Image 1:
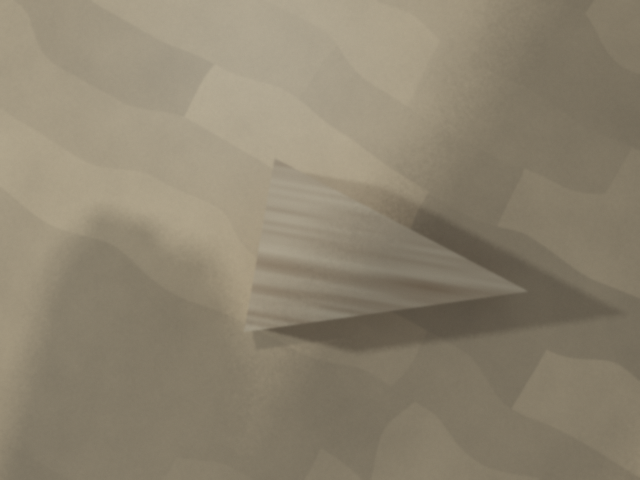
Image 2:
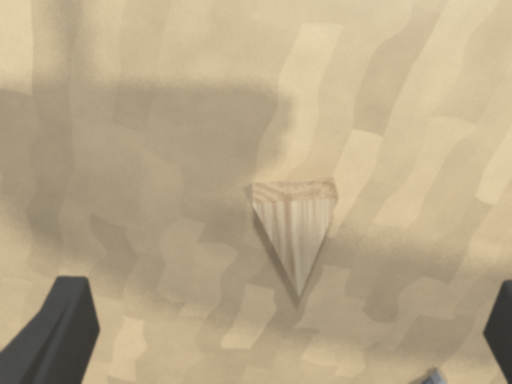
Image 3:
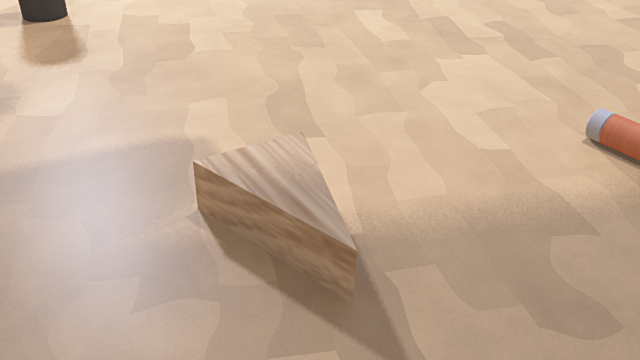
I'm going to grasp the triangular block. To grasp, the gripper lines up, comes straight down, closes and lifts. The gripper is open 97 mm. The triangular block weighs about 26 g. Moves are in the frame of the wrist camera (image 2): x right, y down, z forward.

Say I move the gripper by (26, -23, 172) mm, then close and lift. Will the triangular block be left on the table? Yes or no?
No
